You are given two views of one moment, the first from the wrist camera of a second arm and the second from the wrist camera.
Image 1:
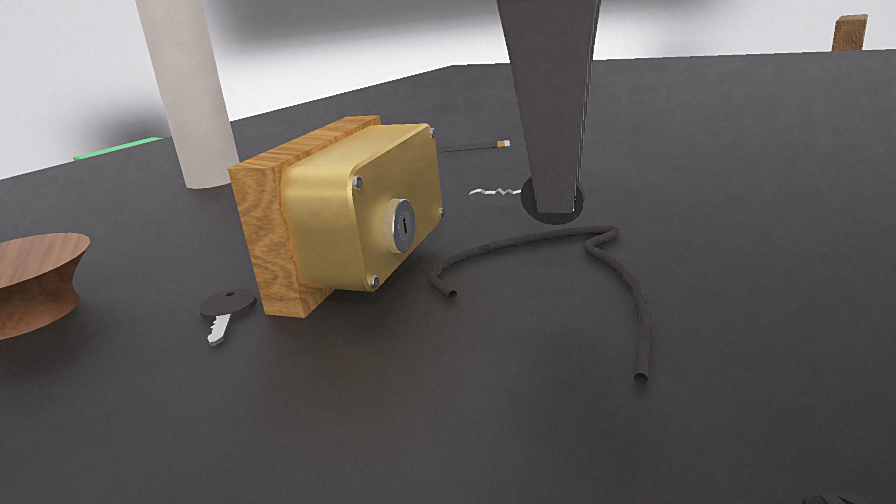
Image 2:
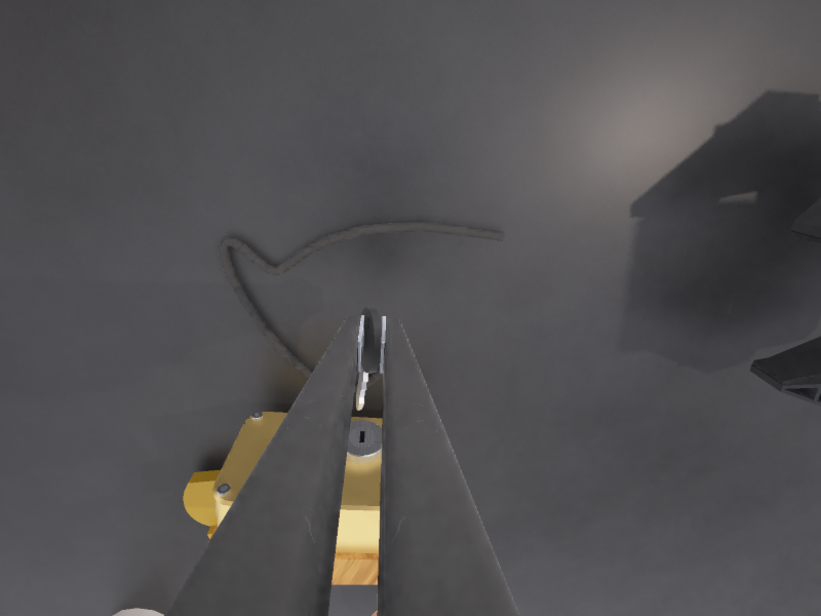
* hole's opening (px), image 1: (404, 225)
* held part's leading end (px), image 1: (470, 195)
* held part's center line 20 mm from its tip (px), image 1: (518, 196)
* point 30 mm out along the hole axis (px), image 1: (472, 228)
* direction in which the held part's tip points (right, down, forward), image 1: [-0.92, -0.06, 0.38]
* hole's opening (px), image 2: (362, 436)
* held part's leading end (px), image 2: (358, 408)
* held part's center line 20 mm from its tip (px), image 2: (365, 368)
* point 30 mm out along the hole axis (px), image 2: (367, 386)
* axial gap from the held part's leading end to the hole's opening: 29.2 mm
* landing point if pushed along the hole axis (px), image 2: (354, 458)
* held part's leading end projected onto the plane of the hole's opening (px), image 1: (403, 194)
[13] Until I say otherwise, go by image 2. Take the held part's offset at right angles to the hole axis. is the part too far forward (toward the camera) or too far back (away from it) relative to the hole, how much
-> too far forward, 12.9 mm
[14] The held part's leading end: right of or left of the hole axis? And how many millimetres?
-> 2.7 mm left
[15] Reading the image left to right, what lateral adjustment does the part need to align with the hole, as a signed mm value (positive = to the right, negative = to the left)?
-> +2.7 mm
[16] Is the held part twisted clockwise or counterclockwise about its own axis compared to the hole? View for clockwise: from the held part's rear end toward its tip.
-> counterclockwise
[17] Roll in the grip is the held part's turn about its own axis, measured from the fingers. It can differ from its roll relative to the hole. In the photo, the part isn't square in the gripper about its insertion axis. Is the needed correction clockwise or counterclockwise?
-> Clockwise
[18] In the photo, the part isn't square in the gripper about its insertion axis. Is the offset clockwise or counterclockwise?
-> Counterclockwise
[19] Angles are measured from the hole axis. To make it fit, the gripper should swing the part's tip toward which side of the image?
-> Right
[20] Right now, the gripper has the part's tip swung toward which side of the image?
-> Left
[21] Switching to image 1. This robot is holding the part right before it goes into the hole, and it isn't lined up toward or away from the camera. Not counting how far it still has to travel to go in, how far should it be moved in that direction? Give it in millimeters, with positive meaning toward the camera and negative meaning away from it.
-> -1.9 mm
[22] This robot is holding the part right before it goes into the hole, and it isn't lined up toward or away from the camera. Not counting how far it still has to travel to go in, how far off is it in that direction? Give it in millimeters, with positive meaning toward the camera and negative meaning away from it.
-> +1.9 mm
